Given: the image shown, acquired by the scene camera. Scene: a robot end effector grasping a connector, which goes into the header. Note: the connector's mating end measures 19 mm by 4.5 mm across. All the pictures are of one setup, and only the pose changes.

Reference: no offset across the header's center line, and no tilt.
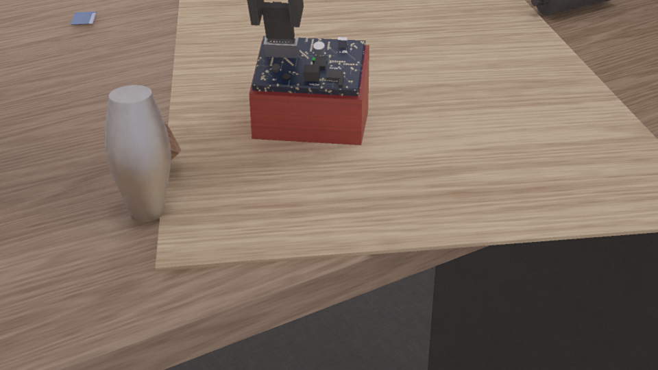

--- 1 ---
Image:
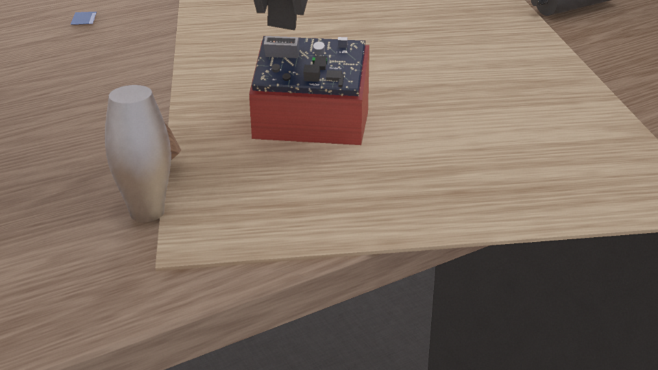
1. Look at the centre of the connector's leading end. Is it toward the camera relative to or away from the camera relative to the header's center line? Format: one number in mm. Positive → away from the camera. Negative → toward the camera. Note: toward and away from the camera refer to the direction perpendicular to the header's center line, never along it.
3.7
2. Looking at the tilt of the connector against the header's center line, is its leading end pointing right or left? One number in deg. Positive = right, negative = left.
-8
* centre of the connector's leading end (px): (281, 26)
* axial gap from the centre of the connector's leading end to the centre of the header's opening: 8.6 mm

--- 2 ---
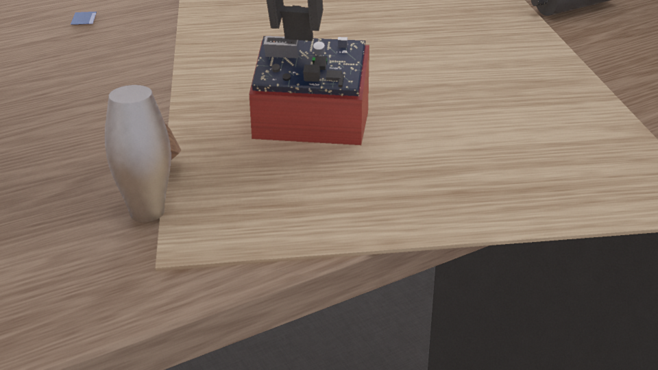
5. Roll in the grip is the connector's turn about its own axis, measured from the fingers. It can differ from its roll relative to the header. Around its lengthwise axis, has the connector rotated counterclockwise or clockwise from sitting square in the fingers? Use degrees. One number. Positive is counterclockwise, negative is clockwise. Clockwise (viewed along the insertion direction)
0
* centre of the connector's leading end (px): (299, 37)
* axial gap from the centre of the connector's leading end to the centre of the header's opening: 0.9 mm

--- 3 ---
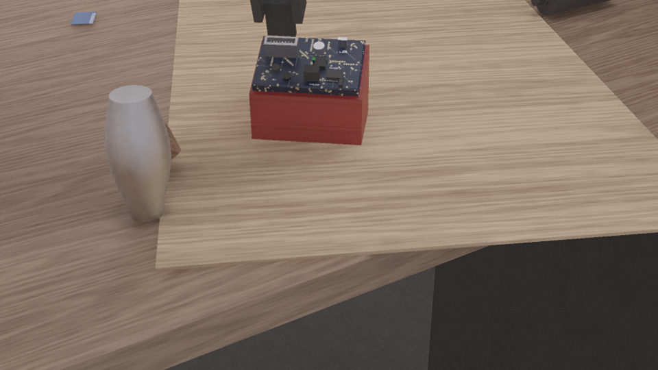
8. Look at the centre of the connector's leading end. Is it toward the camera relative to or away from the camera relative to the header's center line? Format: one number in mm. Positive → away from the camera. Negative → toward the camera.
-5.7
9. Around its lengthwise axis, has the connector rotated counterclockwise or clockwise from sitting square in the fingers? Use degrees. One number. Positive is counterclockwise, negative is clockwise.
0
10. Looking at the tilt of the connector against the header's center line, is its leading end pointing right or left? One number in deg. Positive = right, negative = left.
-1
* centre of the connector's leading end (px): (282, 34)
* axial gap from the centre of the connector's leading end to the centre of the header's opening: 10.4 mm

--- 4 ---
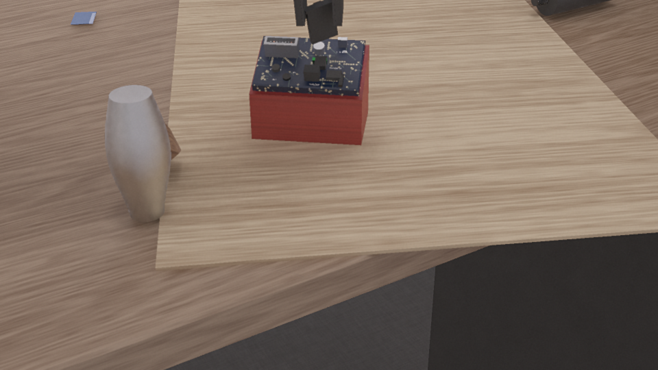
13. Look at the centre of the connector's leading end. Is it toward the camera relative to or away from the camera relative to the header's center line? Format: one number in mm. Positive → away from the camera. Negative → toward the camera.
-7.6
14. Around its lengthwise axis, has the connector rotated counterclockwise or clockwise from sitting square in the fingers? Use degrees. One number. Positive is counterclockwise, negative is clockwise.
28
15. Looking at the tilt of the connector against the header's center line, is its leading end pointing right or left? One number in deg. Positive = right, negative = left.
3
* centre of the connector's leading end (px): (324, 38)
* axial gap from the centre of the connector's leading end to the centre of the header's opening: 4.9 mm

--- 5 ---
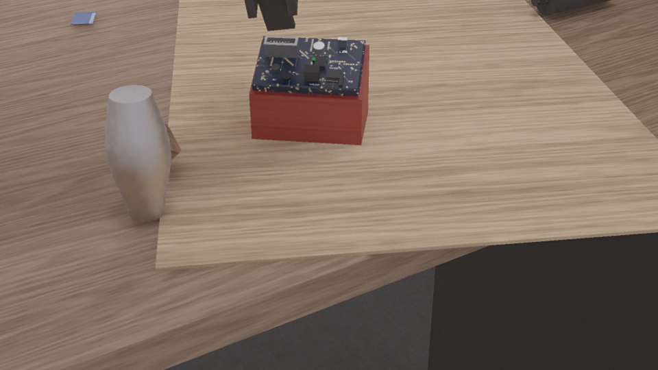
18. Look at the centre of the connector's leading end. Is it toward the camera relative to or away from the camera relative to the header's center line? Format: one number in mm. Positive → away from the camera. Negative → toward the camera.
1.0
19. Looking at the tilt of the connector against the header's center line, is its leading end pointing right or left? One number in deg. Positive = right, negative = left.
8
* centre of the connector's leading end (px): (281, 27)
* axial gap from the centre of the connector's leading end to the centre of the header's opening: 9.9 mm

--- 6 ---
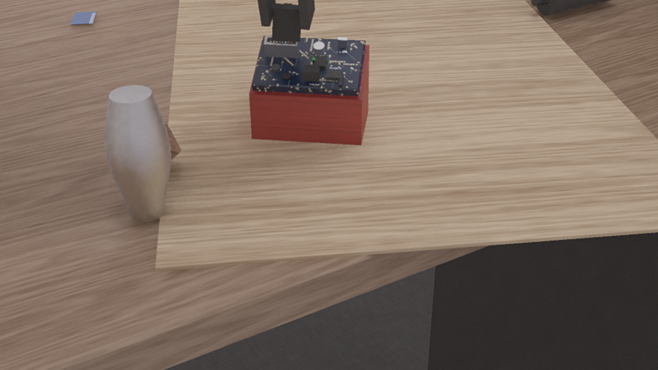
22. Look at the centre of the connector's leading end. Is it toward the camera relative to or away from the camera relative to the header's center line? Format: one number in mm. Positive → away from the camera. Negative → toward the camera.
-1.4
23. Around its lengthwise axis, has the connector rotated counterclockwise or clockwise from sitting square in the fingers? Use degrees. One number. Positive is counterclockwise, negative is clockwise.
10
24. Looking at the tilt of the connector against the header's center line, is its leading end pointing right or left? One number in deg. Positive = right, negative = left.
-8
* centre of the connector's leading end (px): (286, 39)
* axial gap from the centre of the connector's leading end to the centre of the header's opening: 1.7 mm

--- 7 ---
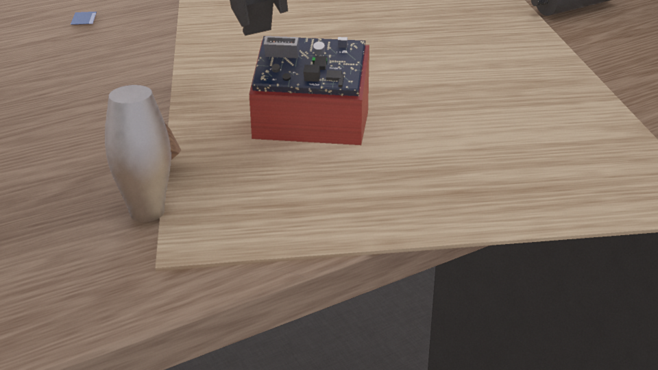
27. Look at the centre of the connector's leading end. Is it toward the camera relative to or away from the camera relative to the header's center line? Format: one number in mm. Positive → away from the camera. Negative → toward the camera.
3.4
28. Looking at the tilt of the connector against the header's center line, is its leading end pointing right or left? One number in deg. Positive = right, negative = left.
-10
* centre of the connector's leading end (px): (257, 31)
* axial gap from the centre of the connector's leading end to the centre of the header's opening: 8.0 mm
